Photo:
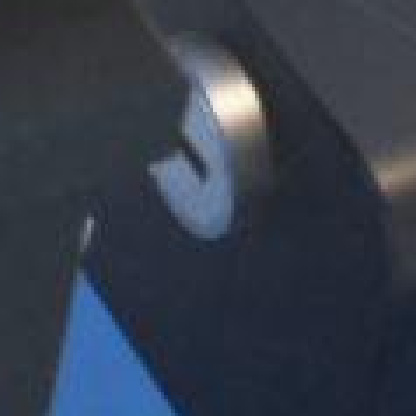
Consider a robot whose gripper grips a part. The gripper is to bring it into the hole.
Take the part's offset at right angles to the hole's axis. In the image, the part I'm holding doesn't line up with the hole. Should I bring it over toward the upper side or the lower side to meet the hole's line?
upper
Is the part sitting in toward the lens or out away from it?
in
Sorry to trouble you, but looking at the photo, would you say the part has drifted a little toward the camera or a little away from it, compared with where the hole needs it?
toward
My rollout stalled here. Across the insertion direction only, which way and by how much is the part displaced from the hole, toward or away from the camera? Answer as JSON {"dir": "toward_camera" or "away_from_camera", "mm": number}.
{"dir": "toward_camera", "mm": 1.7}
